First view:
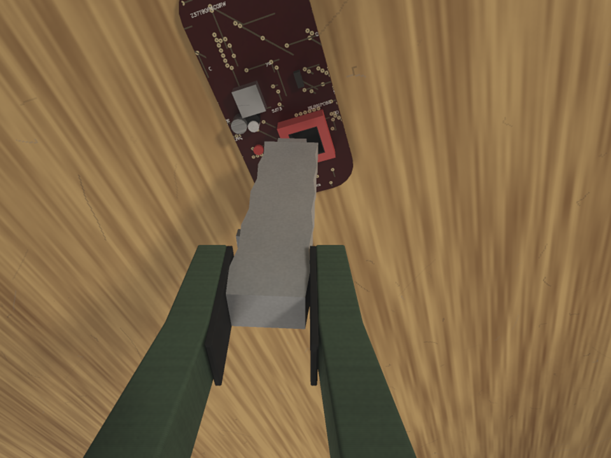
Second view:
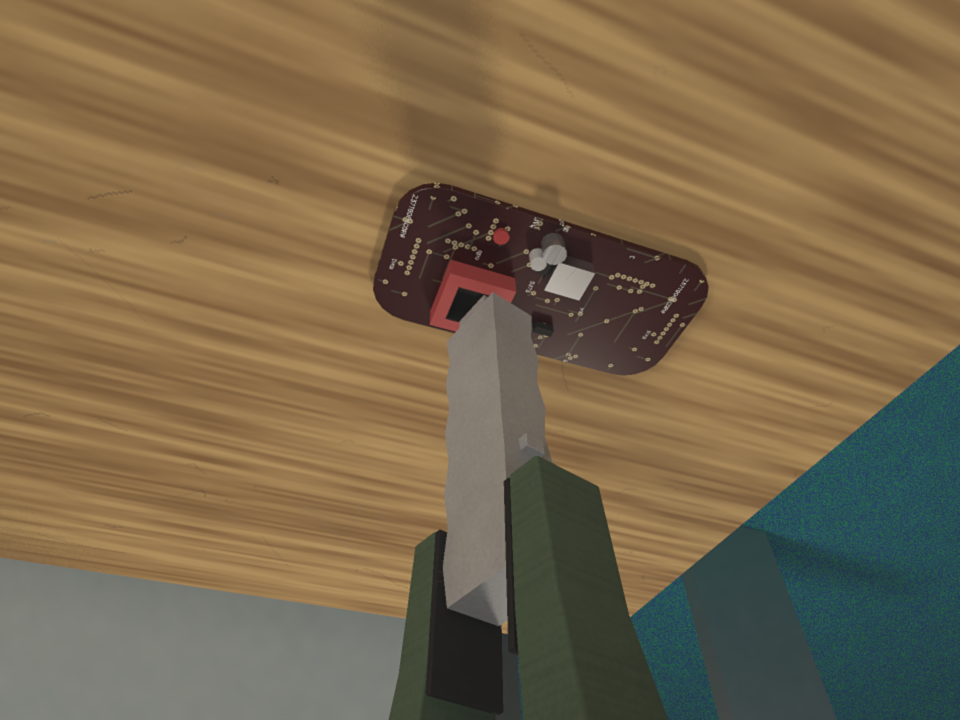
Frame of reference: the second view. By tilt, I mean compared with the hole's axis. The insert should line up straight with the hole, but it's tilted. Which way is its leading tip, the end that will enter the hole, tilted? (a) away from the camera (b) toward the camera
a
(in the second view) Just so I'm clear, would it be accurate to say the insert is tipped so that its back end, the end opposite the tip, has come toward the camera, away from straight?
Yes
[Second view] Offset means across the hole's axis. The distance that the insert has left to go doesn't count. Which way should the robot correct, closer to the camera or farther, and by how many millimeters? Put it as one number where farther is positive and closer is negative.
+3.6 mm
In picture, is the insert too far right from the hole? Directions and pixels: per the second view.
Yes
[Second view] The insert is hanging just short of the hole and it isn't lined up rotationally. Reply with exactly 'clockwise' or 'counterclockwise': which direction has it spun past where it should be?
clockwise
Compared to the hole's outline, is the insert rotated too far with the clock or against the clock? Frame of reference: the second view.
with
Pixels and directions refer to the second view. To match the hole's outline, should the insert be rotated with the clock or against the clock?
against
